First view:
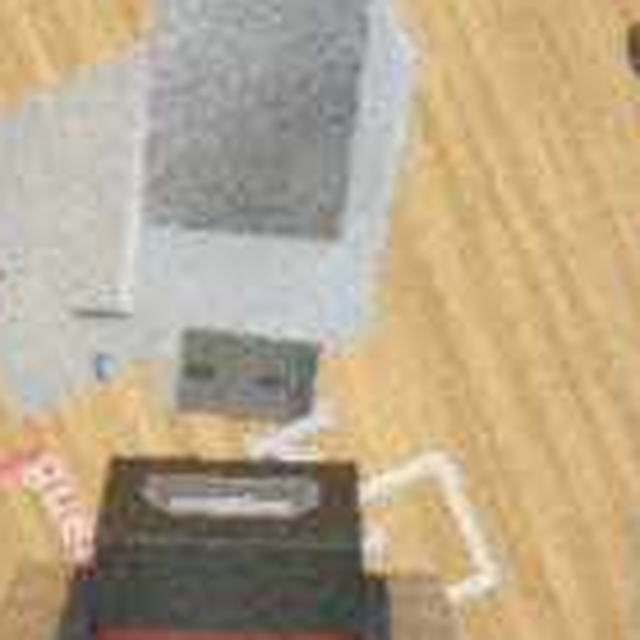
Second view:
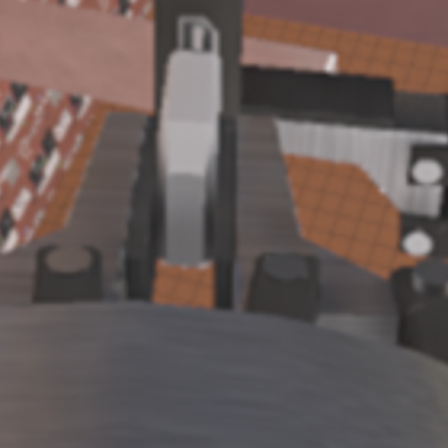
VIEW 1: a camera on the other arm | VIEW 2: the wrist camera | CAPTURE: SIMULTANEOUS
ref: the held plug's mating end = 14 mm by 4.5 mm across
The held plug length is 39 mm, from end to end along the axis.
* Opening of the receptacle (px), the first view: [231, 496]
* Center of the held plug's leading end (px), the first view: [230, 407]
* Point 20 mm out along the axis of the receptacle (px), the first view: [233, 296]
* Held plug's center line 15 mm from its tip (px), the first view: [252, 250]
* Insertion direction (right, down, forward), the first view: [-0.01, 0.84, 0.54]
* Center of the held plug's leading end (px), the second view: [195, 91]
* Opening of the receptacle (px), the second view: [197, 61]
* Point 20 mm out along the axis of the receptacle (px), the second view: [193, 127]
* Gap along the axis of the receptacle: 9.3 mm
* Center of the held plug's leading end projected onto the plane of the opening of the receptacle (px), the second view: [197, 61]
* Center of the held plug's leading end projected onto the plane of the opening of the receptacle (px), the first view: [229, 496]
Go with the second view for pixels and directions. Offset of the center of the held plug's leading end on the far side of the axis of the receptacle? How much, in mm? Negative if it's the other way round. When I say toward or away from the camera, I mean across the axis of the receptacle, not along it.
0.1
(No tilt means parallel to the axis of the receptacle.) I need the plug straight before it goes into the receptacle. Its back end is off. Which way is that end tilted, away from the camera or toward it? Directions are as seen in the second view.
Toward the camera.
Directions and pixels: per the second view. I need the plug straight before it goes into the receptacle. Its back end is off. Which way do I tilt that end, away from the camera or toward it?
Away from the camera.
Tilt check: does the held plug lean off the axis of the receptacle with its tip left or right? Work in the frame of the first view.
Left
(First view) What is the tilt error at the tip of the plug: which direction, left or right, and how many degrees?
Left, 6°
